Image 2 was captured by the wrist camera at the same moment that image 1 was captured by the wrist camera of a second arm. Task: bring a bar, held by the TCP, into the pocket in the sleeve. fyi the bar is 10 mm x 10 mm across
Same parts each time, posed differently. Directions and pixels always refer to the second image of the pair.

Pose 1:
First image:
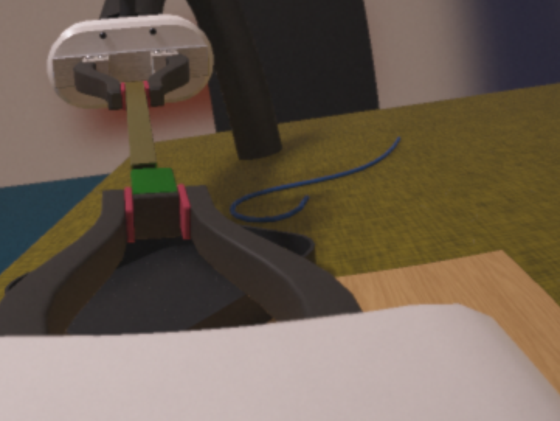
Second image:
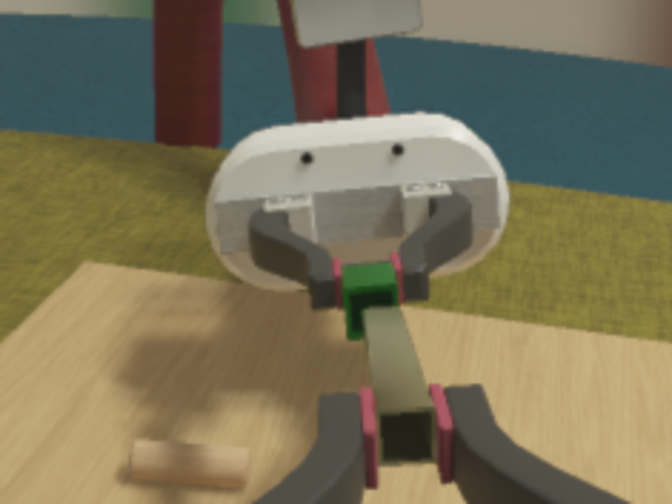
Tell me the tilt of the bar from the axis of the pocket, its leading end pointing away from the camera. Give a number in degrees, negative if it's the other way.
7.4

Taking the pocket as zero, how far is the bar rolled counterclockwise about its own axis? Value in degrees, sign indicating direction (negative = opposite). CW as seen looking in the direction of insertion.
-1.8
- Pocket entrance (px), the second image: (372, 312)

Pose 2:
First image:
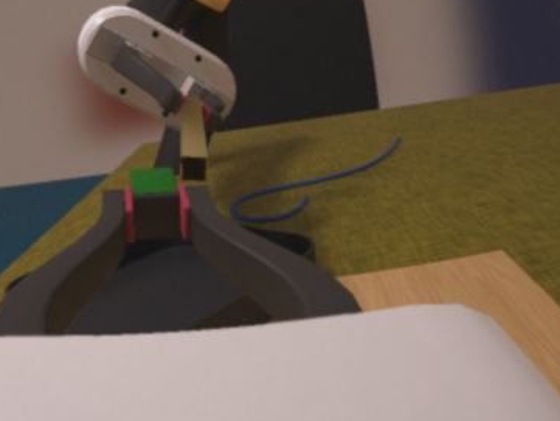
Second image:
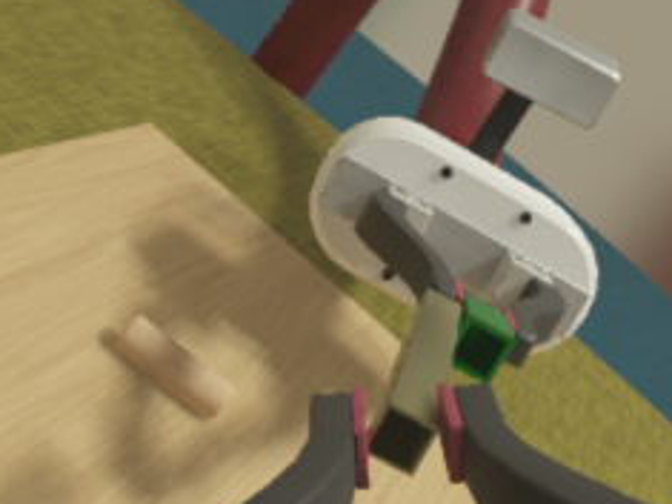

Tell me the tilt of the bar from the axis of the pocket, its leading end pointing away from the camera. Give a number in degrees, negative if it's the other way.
4.3

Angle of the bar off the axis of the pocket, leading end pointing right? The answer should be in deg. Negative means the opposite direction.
5.1

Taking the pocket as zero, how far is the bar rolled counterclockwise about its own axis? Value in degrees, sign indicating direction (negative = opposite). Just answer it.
2.6

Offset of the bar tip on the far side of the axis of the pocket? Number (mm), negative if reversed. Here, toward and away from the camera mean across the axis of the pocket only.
-13.5
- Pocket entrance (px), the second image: (478, 350)

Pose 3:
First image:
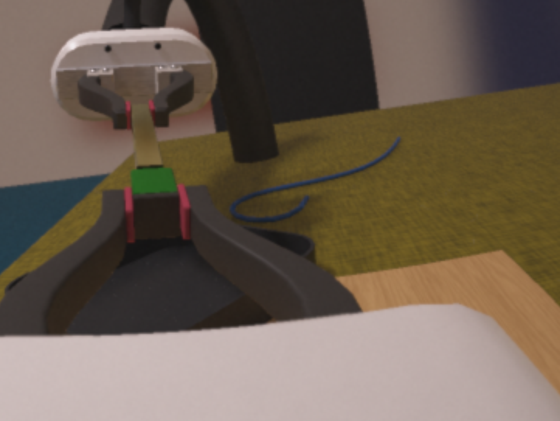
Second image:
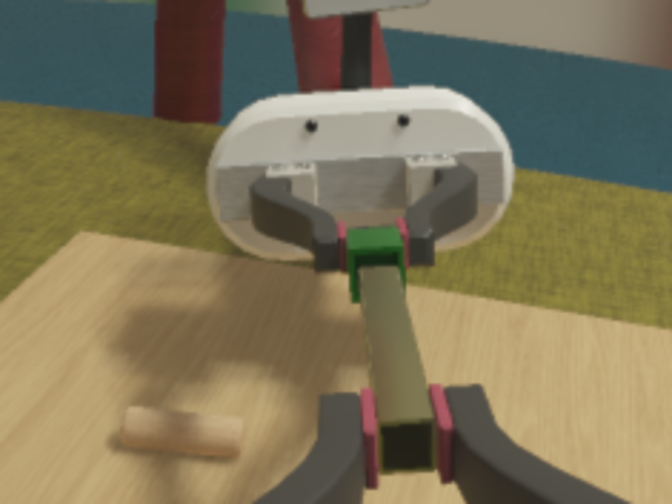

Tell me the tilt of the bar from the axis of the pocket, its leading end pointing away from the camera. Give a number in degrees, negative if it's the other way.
0.0

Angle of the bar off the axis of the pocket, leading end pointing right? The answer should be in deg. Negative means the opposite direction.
0.0

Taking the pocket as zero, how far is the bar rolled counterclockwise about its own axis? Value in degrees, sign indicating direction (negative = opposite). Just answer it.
0.0

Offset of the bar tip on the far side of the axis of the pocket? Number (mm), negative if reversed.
0.0
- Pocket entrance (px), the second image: (377, 274)
